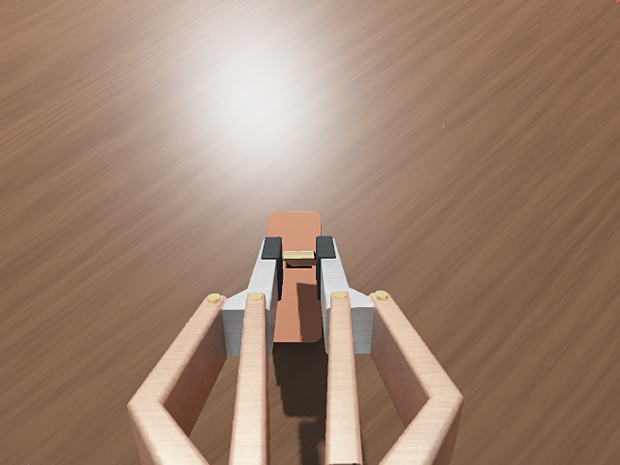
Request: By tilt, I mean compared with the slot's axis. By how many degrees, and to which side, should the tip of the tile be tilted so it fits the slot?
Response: 6° to the left
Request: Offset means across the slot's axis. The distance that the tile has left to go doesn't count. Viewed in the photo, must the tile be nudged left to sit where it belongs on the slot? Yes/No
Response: Yes
